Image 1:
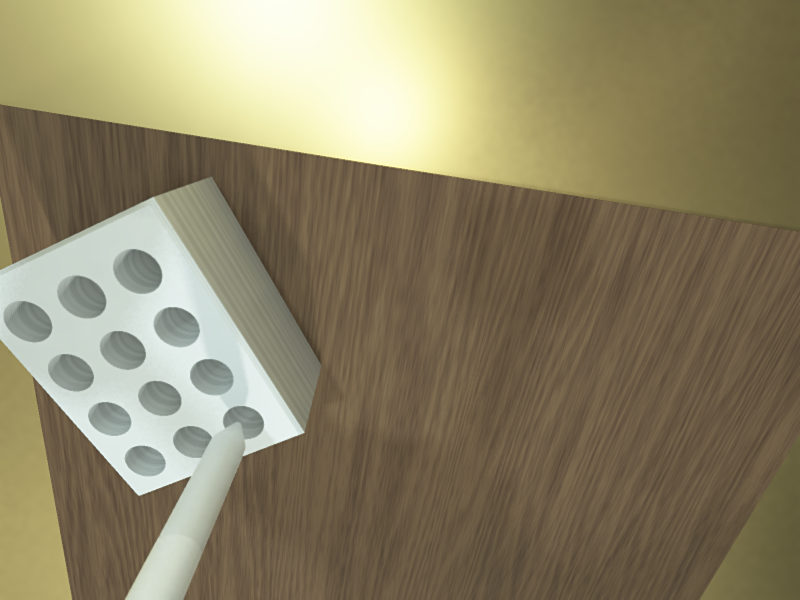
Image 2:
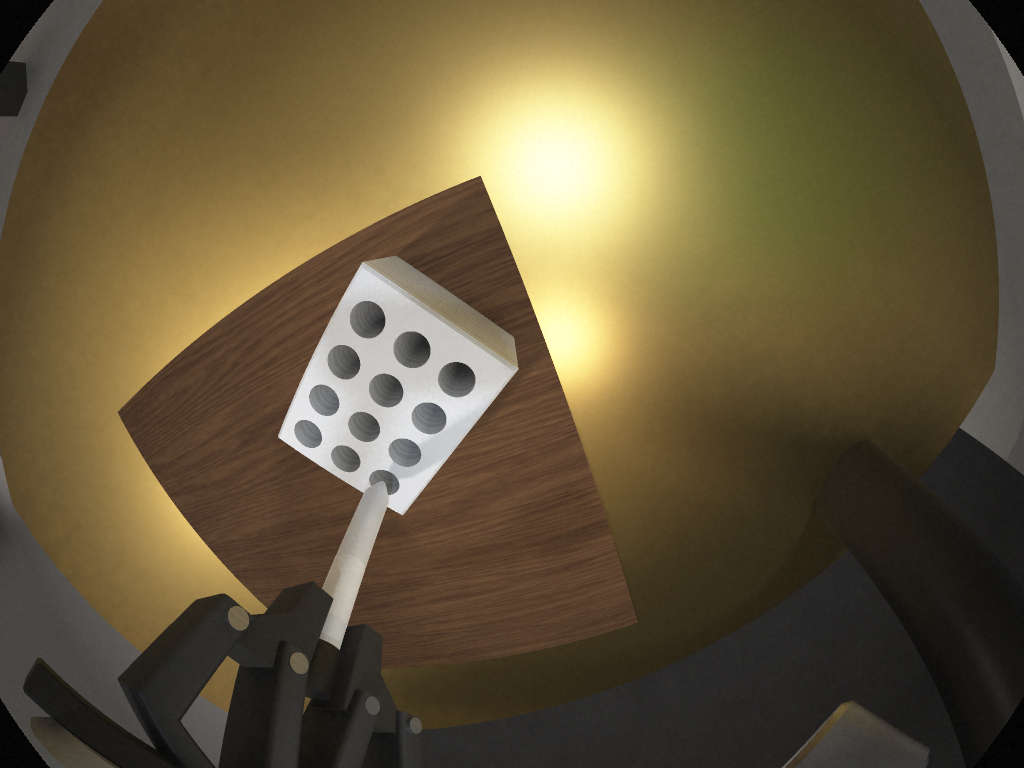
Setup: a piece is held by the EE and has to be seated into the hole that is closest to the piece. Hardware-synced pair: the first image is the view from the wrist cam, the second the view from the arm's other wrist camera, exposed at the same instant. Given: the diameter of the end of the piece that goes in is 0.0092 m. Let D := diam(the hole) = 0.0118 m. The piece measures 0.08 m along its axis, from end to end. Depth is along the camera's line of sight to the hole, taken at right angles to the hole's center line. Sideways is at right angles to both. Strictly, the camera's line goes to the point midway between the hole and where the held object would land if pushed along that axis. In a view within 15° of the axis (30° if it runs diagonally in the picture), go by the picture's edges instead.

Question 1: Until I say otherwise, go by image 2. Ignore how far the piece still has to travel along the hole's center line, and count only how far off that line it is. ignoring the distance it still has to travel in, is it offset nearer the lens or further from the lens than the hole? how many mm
nearer the lens, 1.1 mm

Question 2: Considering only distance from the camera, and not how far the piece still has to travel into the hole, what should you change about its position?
Move it farther from the camera

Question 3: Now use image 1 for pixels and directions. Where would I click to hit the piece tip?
x=237, y=425

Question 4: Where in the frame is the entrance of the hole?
x=243, y=422

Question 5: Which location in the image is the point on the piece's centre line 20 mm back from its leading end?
x=212, y=478

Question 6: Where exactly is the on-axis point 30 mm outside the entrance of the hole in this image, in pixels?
x=204, y=506

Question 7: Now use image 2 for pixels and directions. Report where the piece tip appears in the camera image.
x=382, y=483

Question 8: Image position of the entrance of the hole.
x=384, y=482

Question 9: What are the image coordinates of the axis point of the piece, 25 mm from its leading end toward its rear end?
x=363, y=530

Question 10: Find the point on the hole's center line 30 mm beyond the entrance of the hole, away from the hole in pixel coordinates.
x=361, y=539

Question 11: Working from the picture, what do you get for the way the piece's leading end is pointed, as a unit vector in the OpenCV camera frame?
[-0.03, -0.38, 0.92]

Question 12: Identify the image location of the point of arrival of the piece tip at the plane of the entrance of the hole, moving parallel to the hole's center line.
x=383, y=480

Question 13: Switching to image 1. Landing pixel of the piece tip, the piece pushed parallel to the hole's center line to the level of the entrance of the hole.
x=239, y=420
